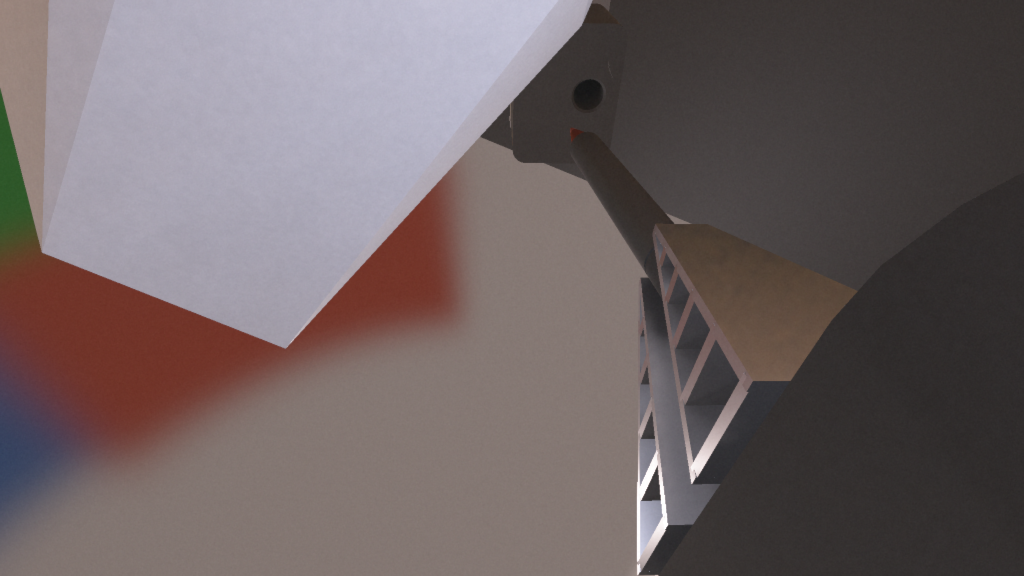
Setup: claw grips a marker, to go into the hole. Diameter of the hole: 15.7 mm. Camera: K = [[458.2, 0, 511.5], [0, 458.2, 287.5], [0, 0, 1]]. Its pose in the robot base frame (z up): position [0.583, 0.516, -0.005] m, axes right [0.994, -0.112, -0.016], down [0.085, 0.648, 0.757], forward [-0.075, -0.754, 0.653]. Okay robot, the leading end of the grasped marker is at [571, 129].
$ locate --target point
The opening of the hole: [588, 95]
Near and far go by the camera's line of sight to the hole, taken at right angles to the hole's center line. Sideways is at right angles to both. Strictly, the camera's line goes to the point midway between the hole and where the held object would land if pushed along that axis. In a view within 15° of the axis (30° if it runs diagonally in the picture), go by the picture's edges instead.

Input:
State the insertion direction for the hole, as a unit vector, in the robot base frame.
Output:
[-0.14, -0.99, 0.00]

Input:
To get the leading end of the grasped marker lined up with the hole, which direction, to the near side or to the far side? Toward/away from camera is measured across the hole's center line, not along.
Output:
Near side

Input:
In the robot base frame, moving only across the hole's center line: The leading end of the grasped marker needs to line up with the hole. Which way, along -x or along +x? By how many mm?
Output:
+x, 9.2 mm

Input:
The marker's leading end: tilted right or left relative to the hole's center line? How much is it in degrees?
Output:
Left, 7°

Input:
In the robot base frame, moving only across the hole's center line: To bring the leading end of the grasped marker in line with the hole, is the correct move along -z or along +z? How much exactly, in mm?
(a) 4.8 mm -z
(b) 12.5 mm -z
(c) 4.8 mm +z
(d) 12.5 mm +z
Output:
b

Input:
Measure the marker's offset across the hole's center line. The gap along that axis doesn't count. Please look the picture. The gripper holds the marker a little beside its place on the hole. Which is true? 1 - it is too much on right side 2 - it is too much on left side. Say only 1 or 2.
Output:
2

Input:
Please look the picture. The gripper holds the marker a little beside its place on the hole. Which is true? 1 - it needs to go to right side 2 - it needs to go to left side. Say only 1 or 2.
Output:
1

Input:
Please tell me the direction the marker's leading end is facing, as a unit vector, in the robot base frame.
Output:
[-0.21, -0.97, 0.10]

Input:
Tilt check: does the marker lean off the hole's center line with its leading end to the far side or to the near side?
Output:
Far side

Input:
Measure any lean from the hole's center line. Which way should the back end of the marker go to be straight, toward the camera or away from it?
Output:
Away from the camera, by 3°.
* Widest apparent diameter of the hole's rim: 32 px
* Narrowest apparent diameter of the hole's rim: 29 px
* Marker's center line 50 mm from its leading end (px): [596, 162]
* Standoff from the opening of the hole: 13.0 mm
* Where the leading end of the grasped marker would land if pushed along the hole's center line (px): [568, 119]
